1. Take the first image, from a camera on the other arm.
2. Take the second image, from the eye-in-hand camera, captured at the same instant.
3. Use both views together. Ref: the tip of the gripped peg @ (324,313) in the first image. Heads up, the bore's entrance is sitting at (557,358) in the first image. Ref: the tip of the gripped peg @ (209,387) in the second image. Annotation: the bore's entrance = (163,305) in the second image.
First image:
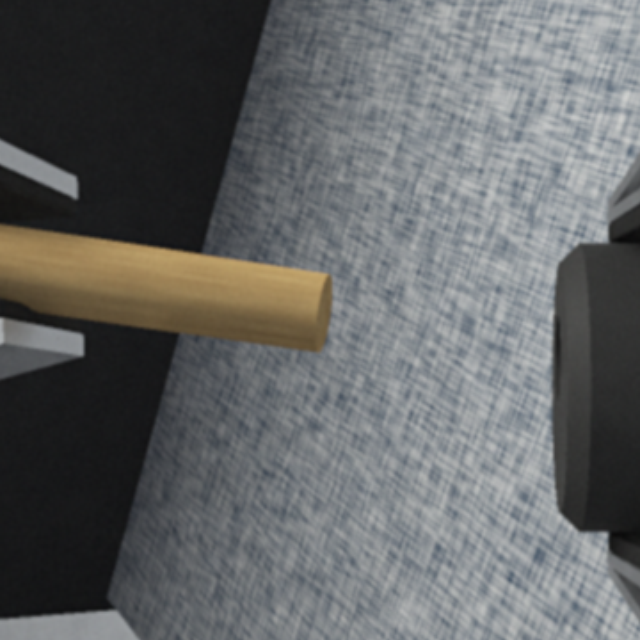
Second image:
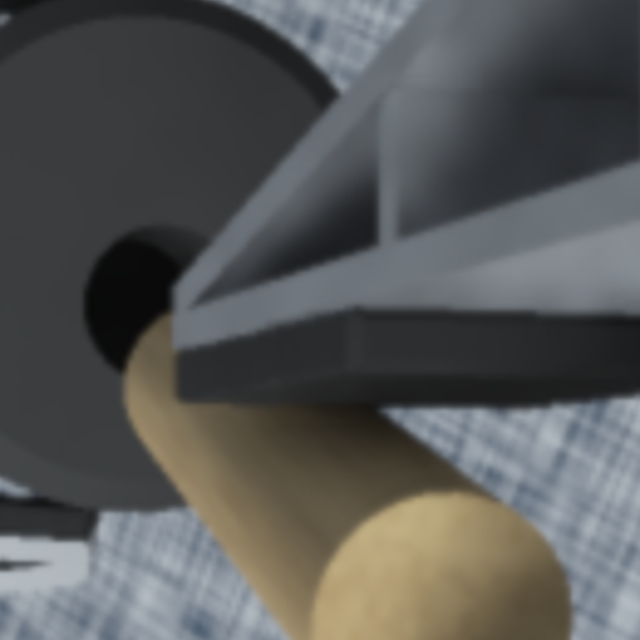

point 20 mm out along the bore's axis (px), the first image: (401,358)
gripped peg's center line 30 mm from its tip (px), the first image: (78,277)
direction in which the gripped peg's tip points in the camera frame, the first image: [0.99, 0.14, 0.08]
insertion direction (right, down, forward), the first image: [1.00, 0.00, 0.08]
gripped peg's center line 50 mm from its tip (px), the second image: (386,566)
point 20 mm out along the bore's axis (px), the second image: (211,297)
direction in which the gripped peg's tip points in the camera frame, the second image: [-0.11, -0.21, 0.97]
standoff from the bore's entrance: 29.4 mm
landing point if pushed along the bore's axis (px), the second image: (139,385)
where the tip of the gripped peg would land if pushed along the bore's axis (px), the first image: (558,314)
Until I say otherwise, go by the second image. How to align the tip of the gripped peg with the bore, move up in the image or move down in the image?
up
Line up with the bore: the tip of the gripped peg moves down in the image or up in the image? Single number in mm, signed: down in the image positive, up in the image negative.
-5.5
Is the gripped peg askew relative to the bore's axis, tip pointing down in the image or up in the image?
up
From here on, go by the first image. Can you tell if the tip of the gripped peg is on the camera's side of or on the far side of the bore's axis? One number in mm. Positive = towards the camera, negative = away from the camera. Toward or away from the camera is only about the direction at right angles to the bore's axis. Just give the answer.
1.0
